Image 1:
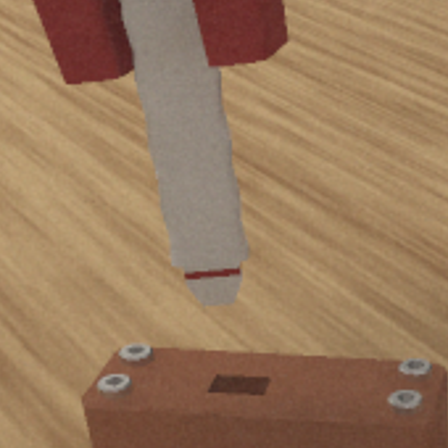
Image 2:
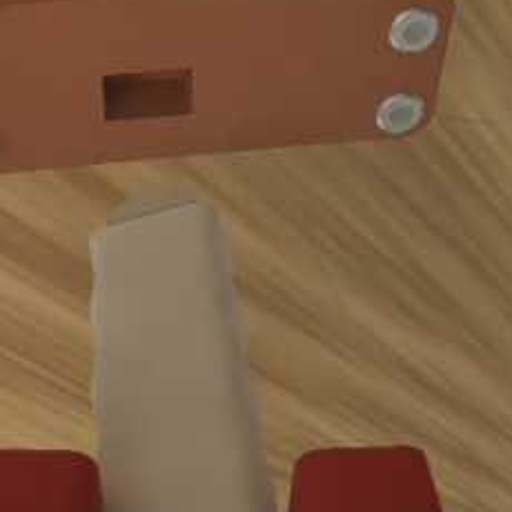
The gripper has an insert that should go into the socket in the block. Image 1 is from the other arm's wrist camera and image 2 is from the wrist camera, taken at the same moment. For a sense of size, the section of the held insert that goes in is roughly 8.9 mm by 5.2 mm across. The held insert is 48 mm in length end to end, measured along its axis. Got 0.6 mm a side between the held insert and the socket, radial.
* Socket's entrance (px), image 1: (239, 384)
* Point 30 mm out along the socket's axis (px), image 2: (186, 287)
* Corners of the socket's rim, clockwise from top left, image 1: (216, 374), (272, 377), (263, 395), (206, 392)
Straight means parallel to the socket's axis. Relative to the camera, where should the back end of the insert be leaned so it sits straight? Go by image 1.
Toward the camera
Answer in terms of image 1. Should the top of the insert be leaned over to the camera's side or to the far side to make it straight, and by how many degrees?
To the camera's side, 5 degrees.
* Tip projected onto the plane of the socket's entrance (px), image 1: (231, 389)
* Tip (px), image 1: (219, 302)
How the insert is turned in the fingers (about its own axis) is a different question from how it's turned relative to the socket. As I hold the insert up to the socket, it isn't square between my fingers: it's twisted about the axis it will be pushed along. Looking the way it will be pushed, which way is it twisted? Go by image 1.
Counterclockwise
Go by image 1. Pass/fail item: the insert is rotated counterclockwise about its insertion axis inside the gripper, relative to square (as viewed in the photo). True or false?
True
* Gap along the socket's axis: 16.3 mm
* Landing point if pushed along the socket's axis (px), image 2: (139, 107)
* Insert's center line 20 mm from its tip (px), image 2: (171, 344)
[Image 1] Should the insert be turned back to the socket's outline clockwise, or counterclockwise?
clockwise
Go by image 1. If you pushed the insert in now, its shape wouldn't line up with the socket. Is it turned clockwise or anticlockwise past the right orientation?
It's turned anticlockwise past it.
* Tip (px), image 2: (156, 200)
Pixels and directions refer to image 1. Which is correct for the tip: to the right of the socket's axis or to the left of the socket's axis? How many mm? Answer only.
1.5 mm left
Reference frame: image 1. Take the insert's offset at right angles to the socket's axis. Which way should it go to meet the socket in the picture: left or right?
Right
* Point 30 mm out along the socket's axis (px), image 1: (216, 218)
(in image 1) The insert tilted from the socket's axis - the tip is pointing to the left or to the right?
Right
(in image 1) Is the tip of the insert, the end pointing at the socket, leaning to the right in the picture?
Yes
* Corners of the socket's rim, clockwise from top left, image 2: (102, 75), (192, 68), (192, 114), (105, 122)
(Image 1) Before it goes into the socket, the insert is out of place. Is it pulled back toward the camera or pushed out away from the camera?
Pulled back
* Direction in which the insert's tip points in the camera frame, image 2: [-0.09, -0.63, 0.77]
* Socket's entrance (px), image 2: (148, 95)
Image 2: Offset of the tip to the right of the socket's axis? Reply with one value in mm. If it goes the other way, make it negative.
-1.2
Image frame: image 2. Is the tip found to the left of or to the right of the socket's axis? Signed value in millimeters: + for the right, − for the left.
-1.2
